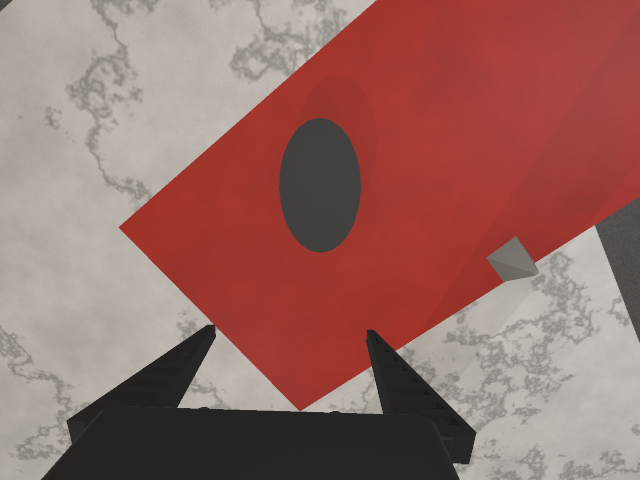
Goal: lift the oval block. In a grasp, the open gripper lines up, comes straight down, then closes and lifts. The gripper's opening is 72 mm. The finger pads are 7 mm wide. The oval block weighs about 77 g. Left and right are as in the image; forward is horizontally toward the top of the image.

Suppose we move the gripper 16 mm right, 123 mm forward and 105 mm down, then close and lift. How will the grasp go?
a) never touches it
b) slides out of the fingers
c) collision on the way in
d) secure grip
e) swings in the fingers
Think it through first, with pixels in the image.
Open fingertips: (272, 95) and (372, 100)
Their height above the table: 7 mm
Way in: clear.
Between the pads: nothing. They close 11 mm to the side of it.
Answer: a

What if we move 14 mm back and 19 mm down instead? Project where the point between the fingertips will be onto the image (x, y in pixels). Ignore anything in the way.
(295, 335)

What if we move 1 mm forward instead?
(291, 332)
